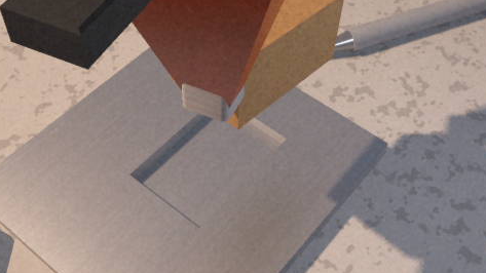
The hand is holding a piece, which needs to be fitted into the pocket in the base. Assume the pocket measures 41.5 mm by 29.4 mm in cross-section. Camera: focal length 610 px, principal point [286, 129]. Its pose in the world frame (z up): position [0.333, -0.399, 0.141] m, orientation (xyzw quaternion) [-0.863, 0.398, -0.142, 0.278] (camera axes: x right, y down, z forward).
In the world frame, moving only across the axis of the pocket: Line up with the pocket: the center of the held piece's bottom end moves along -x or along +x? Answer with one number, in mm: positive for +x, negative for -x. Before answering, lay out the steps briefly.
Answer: Move right ≈ -14.5 mm, along [0.73, -0.68, 0.00]
Move farther from the camera ≈ 5.3 mm, along [0.68, 0.73, 0.00]
x: -14.5 × 0.73 + 5.3 × 0.68 = -7.0 mm
=> -7.0
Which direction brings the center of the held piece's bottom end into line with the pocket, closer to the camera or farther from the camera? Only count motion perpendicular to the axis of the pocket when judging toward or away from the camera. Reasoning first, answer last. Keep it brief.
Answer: Lower end at [254, 68], pocket at [209, 156]
Gap along the axis ≈ 45.7 mm
Pushed straight in, it lands at [256, 166]
Its miss has a component of 14.1 px closer to the camera
Scale that way ≈ 2.63 px/mm
Offset = 14.1 / 2.63 = 5.4 mm
=> farther
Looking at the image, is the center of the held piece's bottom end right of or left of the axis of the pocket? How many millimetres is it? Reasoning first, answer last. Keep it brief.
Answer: Lower end at [254, 68], pocket at [209, 156]
Gap along the axis ≈ 45.7 mm
Pushed straight in, it lands at [256, 166]
Its miss has a component of 45.9 px right
Scale that way ≈ 3.17 px/mm
Offset = 45.9 / 3.17 = 14.5 mm
=> 14.5 mm right
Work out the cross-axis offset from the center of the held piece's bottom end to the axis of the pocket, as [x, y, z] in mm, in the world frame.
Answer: [-7.0, 13.8, 0.0]
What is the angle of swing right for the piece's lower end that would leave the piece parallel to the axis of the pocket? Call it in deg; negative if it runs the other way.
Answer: 4
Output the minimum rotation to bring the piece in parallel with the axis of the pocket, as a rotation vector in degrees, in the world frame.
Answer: [0, -5, 0]
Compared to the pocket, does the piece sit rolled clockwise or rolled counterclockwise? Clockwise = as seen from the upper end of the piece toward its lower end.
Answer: clockwise
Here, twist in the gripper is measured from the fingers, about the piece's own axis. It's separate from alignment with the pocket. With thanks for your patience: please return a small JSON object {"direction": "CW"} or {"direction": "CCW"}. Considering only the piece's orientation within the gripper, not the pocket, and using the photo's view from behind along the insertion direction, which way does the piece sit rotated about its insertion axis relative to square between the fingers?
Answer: {"direction": "CW"}
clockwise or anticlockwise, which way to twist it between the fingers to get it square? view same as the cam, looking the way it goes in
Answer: anticlockwise
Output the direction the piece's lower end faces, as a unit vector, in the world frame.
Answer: [-0.09, 0.00, -1.00]
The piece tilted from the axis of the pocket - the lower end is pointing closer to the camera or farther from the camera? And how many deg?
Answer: 4 deg closer
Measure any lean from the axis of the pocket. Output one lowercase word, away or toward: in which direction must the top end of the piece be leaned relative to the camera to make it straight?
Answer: toward
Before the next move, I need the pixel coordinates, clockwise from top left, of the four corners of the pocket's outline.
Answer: [129, 174], [219, 94], [286, 138], [199, 228]
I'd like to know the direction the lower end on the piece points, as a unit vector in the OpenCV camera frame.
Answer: [-0.08, 0.65, 0.76]
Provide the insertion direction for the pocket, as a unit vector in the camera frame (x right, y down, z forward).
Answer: [-0.02, 0.59, 0.81]
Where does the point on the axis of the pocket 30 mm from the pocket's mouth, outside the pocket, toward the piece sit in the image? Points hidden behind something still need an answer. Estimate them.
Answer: [201, 96]
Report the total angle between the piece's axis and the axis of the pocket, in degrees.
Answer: 5
